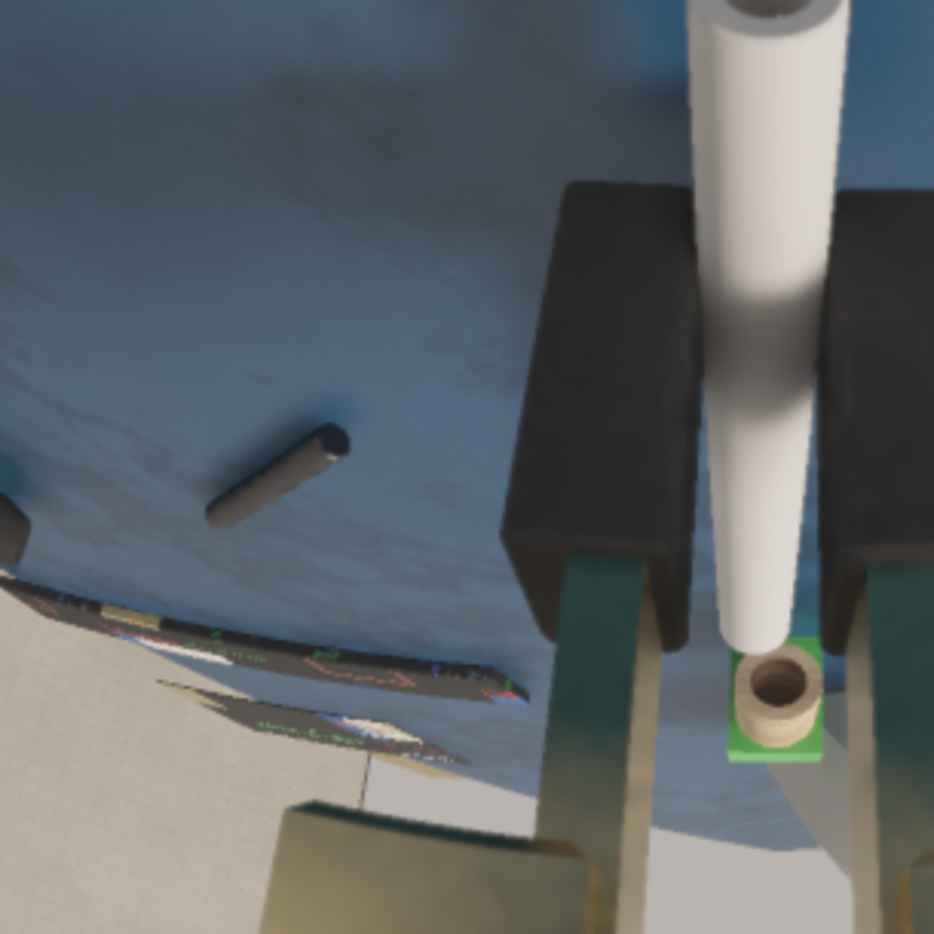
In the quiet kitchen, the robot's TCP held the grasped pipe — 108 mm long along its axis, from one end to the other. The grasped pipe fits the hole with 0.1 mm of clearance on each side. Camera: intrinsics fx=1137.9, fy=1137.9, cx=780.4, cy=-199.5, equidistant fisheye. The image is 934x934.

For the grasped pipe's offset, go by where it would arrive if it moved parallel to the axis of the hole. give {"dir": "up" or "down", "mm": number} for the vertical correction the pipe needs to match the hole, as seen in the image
{"dir": "up", "mm": 1.8}

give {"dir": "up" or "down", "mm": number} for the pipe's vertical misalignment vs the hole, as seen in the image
{"dir": "down", "mm": 1.8}

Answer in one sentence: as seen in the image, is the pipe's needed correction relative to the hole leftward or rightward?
Its needed correction is rightward.
